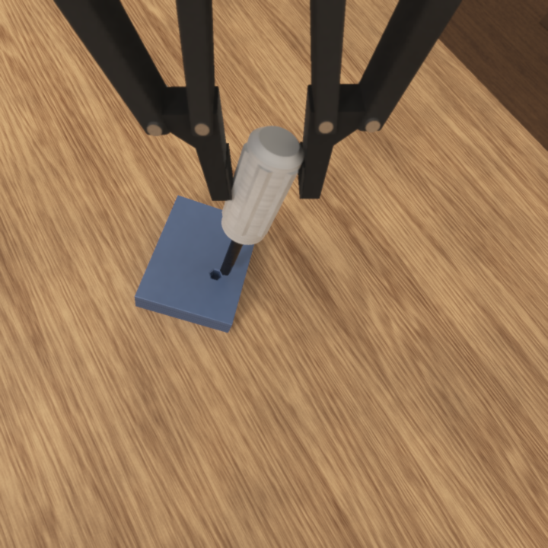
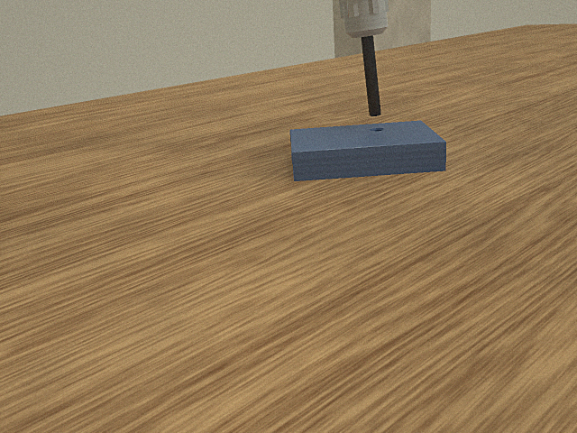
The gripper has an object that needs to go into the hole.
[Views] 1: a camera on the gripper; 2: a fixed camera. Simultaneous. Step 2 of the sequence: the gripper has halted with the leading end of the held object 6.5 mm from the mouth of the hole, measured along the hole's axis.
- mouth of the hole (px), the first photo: (215, 274)
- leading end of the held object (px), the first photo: (225, 271)
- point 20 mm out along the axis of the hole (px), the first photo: (220, 257)
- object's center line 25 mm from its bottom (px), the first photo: (235, 247)
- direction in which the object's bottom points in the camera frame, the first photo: [-0.31, 0.49, 0.82]
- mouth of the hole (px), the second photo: (377, 129)
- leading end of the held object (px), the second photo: (375, 115)
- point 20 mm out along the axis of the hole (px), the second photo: (376, 90)
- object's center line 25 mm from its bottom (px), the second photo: (370, 66)
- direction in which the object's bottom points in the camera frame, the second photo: [0.14, 0.95, 0.29]
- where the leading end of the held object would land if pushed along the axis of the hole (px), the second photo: (375, 127)
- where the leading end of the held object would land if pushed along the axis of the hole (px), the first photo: (223, 276)

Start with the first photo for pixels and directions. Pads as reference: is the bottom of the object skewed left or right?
left

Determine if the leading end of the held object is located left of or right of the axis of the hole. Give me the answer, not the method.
right

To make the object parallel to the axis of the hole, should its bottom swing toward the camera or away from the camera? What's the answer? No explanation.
away

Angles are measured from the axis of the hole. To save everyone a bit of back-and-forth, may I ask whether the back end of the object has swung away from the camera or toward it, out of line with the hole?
Away

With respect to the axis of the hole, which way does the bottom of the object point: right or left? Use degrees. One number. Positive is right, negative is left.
-1.9

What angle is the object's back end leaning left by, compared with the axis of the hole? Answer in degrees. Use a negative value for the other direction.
-1.9
